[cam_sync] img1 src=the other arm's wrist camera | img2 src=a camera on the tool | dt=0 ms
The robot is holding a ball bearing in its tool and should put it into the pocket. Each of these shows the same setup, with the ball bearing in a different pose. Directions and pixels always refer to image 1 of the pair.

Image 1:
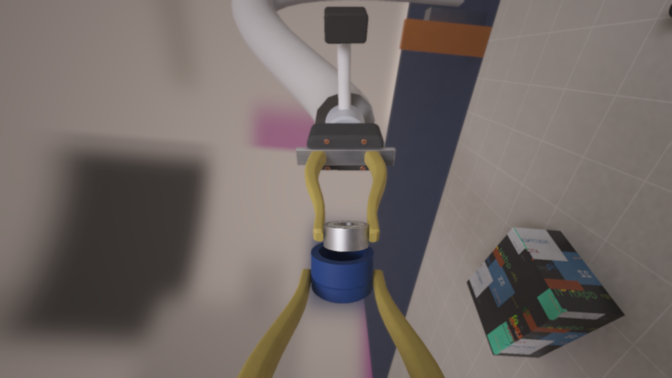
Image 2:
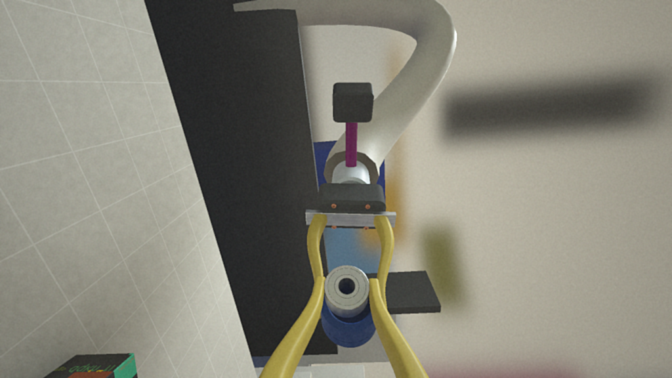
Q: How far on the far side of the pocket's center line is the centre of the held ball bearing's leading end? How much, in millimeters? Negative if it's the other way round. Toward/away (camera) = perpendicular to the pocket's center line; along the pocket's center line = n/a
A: -1.4
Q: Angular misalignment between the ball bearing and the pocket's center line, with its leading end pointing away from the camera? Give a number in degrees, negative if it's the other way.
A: -7
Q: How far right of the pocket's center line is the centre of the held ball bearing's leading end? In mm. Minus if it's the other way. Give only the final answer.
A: +2.4
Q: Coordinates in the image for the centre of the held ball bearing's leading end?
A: (346, 245)

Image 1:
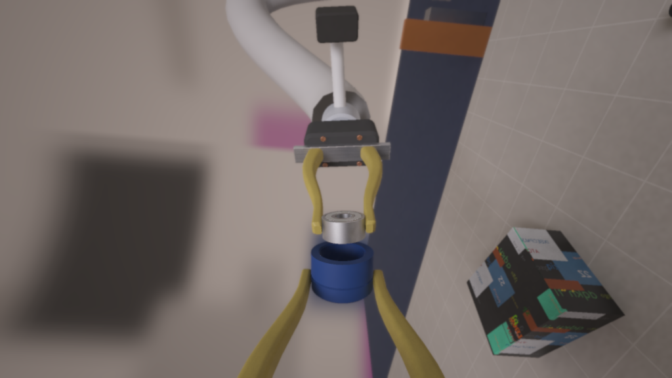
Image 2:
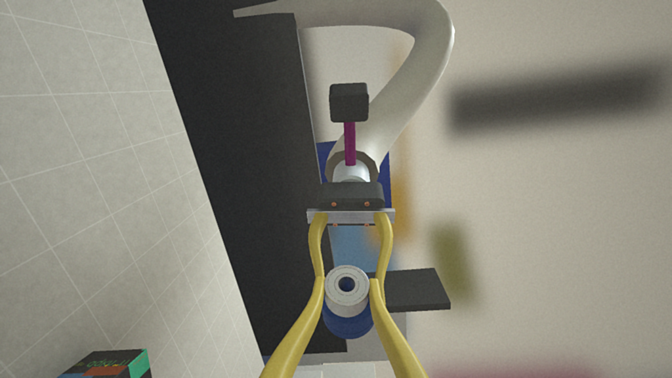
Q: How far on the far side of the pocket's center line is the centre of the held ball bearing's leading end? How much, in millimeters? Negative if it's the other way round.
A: +5.5
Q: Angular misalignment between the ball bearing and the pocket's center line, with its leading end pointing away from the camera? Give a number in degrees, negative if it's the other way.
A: 0
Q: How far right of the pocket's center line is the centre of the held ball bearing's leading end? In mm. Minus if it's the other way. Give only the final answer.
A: +1.1
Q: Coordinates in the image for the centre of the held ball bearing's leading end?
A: (343, 235)

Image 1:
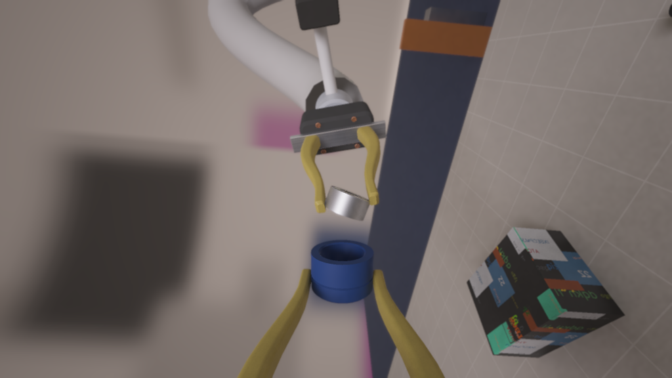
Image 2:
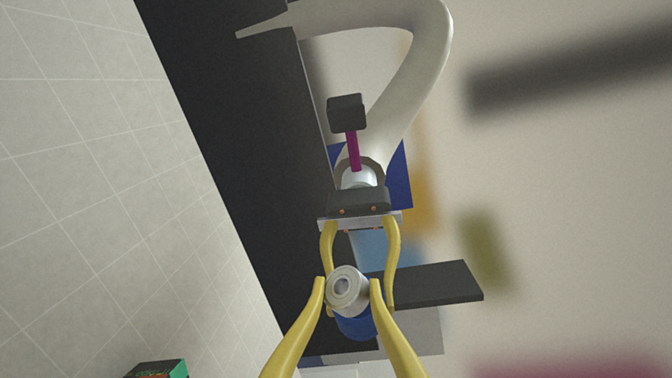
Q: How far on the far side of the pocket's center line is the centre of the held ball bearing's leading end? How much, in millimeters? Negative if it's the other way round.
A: +9.0
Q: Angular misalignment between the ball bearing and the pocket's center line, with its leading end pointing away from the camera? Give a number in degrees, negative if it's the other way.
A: -5
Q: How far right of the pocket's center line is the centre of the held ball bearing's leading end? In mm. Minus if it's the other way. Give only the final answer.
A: +0.7
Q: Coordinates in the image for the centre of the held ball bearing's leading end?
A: (343, 212)

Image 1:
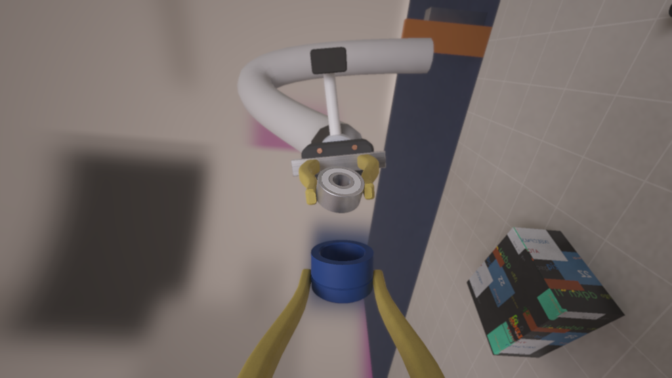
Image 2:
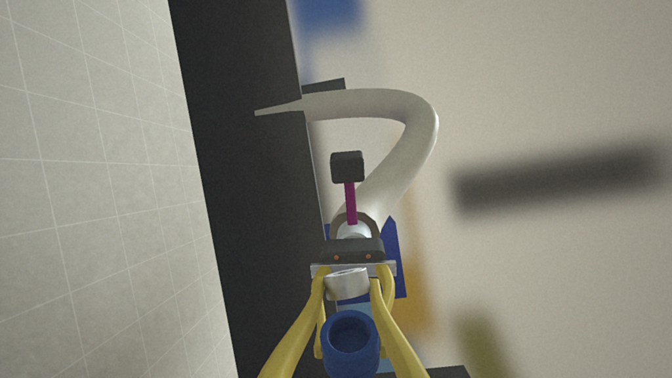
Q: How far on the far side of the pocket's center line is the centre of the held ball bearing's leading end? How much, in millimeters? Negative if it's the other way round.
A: +2.0
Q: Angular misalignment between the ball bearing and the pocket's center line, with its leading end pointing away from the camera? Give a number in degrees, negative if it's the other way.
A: +32
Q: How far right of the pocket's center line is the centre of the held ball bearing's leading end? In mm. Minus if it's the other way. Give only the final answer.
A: -2.7
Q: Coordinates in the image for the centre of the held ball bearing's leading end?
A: (338, 196)

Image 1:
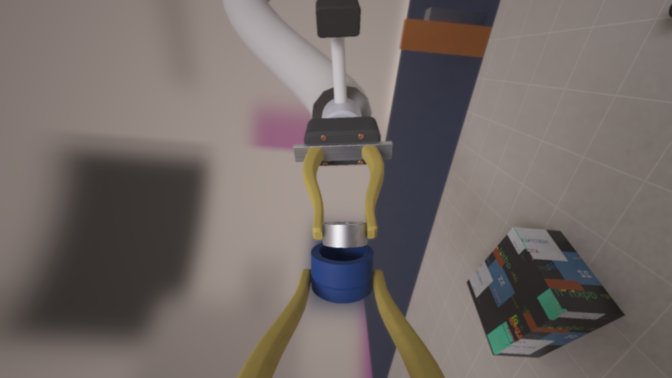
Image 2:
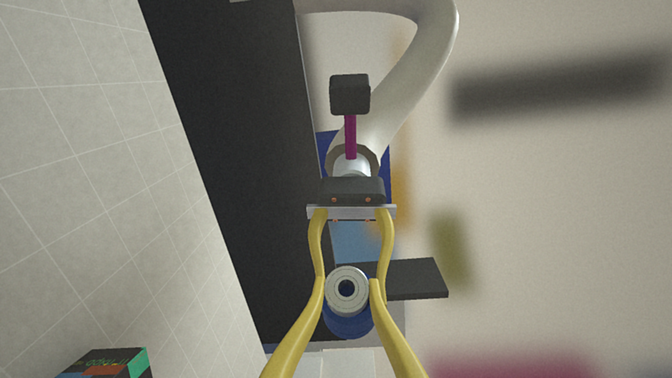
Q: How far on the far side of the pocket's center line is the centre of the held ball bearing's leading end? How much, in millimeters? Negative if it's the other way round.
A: +1.7
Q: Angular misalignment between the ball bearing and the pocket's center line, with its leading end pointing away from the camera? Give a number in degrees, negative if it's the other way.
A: -12
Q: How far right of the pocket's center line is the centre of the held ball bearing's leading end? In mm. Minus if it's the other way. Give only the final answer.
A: +1.6
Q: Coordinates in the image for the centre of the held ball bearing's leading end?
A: (344, 243)
